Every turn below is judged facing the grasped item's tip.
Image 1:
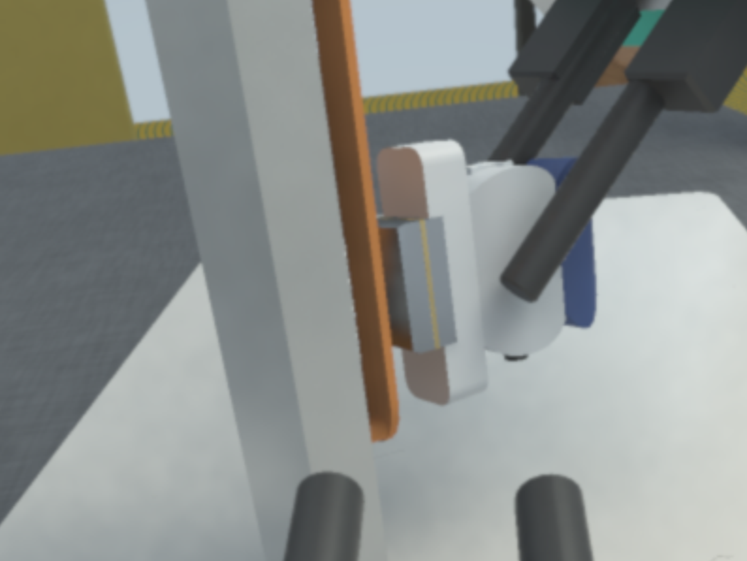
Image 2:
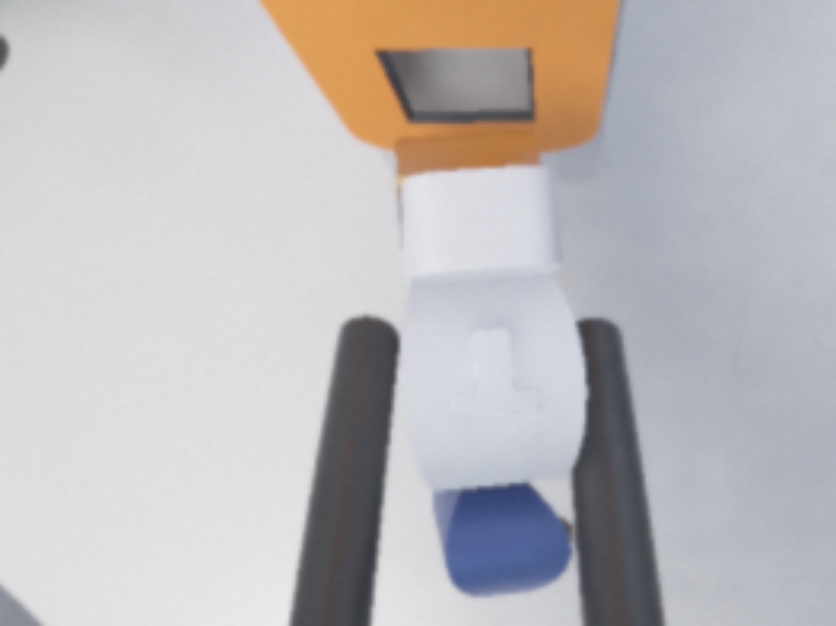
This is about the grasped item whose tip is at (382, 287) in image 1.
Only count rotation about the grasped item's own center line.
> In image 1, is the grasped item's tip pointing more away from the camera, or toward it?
Toward
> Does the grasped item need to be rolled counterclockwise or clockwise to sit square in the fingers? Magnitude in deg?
Clockwise, 5.3°
